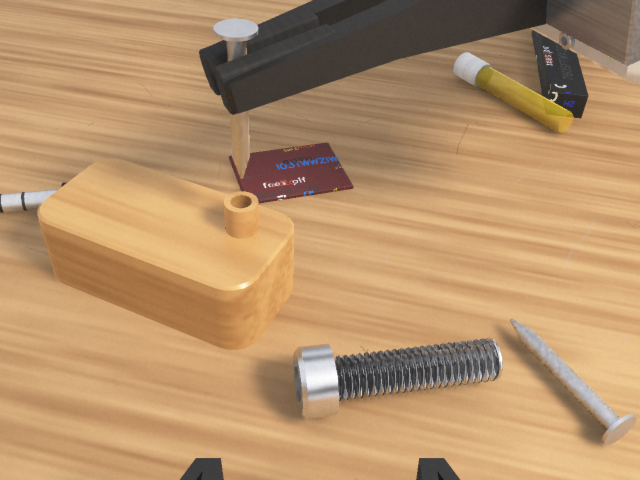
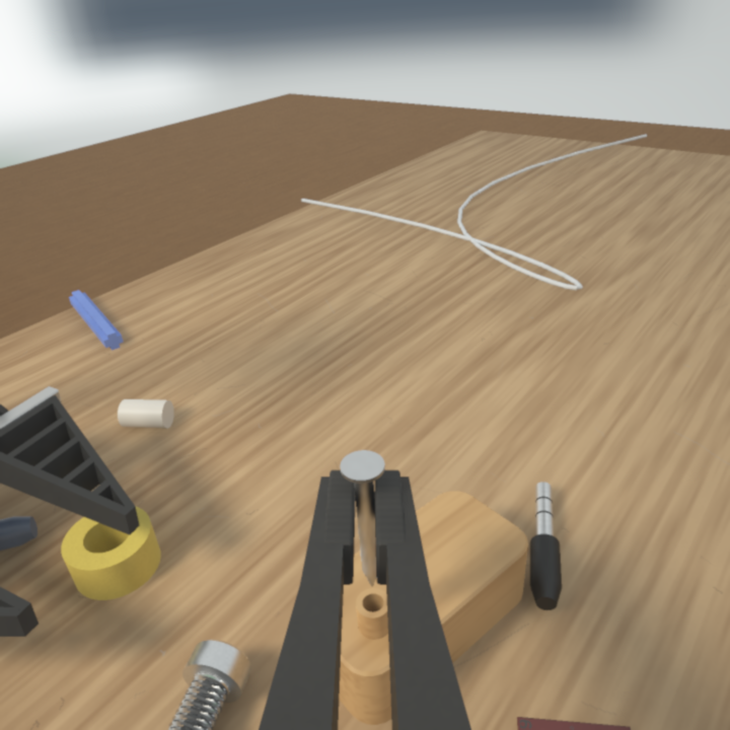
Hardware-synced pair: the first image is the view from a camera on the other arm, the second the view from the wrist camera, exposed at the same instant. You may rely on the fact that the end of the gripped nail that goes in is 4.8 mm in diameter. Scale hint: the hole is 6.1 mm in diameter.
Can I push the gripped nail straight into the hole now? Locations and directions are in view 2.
Not yet. Move the gripped nail 1 mm away from the camera. Then slide it straight in.
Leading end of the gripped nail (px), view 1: (241, 177)
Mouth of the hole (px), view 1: (241, 201)
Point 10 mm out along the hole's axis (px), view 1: (239, 172)
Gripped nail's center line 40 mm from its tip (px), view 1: (236, 41)
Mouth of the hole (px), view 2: (373, 602)
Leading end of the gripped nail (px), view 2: (372, 585)
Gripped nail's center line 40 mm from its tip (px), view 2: (363, 475)
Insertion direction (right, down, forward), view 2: [0.06, 0.84, 0.54]
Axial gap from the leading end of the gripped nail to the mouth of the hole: 8 mm
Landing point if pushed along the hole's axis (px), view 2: (373, 604)
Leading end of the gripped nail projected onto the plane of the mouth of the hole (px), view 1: (242, 200)
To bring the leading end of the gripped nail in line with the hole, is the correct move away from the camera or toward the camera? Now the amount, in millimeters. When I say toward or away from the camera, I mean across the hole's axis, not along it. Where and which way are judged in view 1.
0 mm
